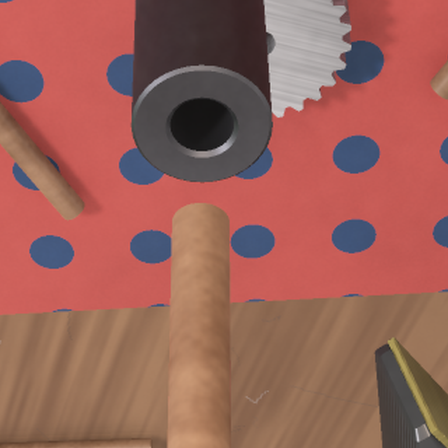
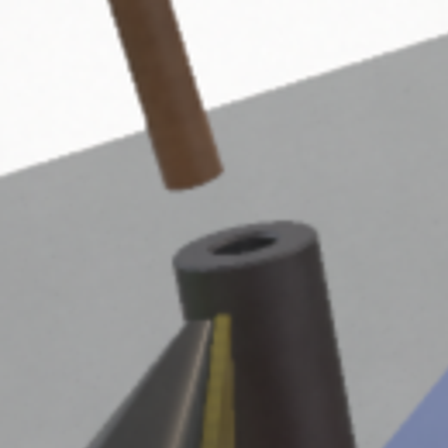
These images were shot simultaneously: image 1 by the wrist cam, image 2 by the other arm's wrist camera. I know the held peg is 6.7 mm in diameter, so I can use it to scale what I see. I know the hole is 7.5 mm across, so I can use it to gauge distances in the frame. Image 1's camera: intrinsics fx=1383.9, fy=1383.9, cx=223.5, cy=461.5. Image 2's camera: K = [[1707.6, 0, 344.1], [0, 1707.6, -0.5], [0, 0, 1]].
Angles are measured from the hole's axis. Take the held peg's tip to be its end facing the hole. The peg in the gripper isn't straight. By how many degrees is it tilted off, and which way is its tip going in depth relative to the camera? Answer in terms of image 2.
6°, tip away from the camera

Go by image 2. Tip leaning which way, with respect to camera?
Away from the camera.

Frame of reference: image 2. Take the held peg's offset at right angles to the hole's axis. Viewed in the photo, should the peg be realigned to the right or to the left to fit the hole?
Right

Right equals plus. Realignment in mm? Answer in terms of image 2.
4.1 mm

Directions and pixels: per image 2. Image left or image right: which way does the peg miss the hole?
Image left

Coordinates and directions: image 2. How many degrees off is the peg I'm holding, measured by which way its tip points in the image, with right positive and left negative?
6°

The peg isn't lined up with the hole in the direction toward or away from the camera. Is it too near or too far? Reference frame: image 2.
Too near
